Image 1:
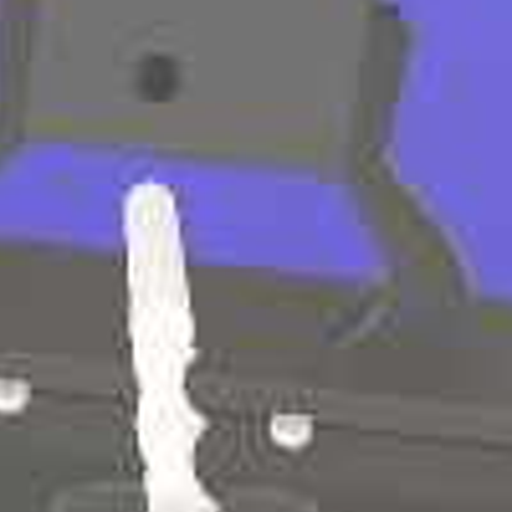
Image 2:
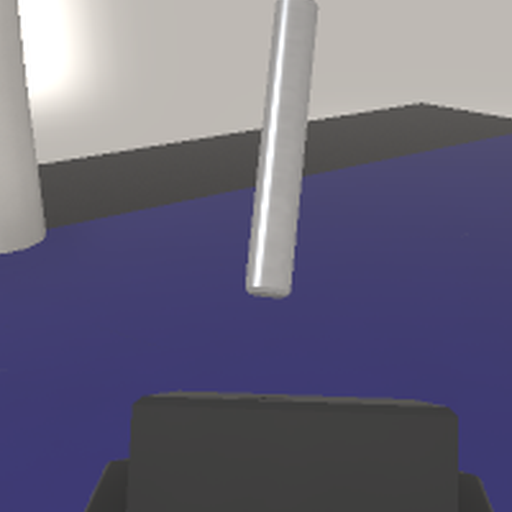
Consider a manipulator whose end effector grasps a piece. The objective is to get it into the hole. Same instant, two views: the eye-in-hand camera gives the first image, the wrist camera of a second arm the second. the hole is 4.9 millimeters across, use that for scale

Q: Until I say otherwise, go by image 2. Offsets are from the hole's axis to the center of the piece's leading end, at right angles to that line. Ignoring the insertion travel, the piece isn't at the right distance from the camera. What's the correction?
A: Move it farther from the camera.

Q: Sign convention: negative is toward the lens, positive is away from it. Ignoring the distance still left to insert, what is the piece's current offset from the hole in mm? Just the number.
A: -9.4

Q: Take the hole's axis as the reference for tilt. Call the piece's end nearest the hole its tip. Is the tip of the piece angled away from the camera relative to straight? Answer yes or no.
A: no

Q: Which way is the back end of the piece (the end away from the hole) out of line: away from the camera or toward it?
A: Away from the camera

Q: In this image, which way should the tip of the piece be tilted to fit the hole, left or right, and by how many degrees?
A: Right, 3.7 degrees
